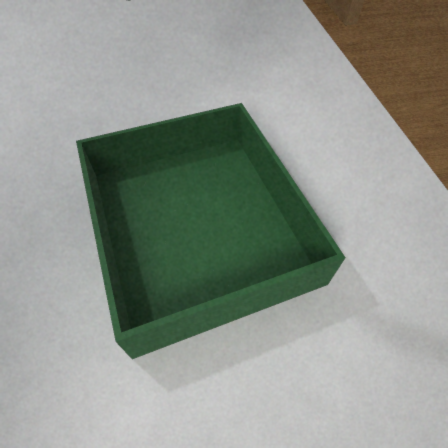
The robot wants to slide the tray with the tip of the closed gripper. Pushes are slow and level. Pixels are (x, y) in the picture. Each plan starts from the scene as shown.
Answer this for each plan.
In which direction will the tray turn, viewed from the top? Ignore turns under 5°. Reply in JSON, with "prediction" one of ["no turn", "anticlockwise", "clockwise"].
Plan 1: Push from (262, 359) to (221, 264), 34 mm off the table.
{"prediction": "no turn"}
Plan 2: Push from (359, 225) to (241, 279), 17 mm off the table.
{"prediction": "clockwise"}
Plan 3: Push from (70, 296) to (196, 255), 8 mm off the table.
{"prediction": "anticlockwise"}
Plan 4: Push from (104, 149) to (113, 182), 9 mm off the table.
{"prediction": "anticlockwise"}
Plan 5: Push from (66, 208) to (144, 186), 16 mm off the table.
{"prediction": "clockwise"}
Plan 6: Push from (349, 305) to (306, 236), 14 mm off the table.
{"prediction": "anticlockwise"}
